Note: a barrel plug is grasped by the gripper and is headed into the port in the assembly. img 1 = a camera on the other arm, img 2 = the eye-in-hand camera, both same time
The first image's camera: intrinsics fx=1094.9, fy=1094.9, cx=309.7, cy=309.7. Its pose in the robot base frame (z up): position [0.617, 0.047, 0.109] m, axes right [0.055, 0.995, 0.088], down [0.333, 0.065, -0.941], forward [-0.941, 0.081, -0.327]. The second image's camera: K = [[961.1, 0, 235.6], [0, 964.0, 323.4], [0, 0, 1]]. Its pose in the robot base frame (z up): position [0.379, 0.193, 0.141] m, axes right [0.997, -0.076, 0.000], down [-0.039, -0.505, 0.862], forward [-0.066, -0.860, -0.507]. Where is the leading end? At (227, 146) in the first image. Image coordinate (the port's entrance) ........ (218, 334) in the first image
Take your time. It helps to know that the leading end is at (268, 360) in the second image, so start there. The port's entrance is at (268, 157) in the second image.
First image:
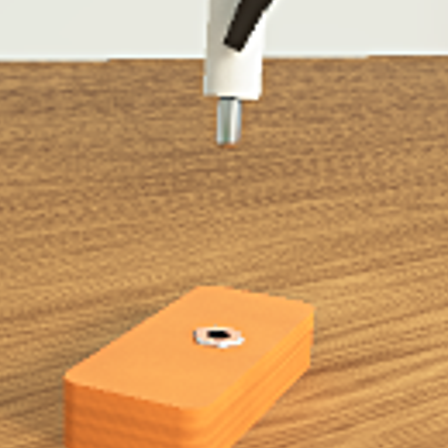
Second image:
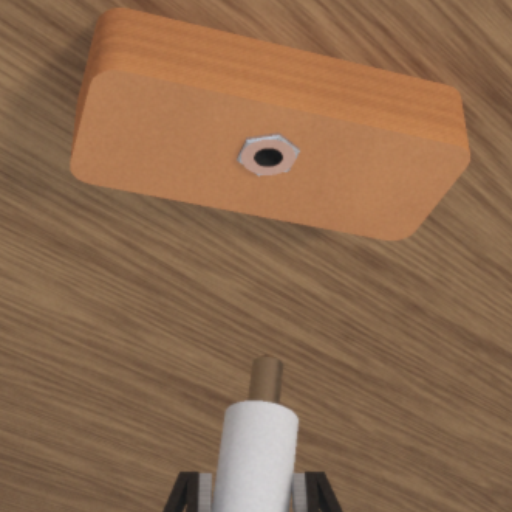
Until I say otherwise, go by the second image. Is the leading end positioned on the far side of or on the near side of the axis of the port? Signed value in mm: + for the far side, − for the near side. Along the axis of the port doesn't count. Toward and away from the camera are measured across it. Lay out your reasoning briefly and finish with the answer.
The second image: leading end at (268, 360), port at (268, 157)
The first image: leading end at (227, 146), port at (218, 334)
Let g be the gap along the axis, d the offset away from the second image's camera, and s the offset to the right in the second image
s ≈ -0.7 mm
In the second image it looks 34.7 mm out along the axis: 0.76 g + 0.65 d = 34.7
In the first image it looks -0.7 mm across the axis (right is positive): -1.0 d - 0.04 s = -0.7
Solving: g = 45.0 mm, d = 0.7 mm
=> +0.7
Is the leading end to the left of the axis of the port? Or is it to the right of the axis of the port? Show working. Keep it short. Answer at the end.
Leading end at (268, 360), port at (268, 157)
Gap along the axis ≈ 44.8 mm
Pushed straight in, it lands at (264, 160)
Its miss has a component of 3.7 px left
Scale that way ≈ 5.06 px/mm
Offset = 3.7 / 5.06 = 0.7 mm
=> left
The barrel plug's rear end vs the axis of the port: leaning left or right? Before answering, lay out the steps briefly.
Leading end at (268, 360)
20 mm back along its center line: (255, 467)
If it were straight, that would be at (270, 468)
The difference has a component of 15.2 px left
At about 6.1 px/mm, that's 15.2 / 6.1 = 2.5 mm
Its rear end leans asin(2.5 / 20) = 7° that way, so its leading end points right
=> left
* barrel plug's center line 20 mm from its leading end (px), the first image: (233, 54)
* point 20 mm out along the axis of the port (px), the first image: (223, 253)
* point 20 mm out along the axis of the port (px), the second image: (270, 240)
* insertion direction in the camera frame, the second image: [0.00, -0.86, 0.51]
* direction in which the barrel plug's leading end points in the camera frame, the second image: [0.12, -0.86, 0.50]
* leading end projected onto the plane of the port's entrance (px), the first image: (215, 333)
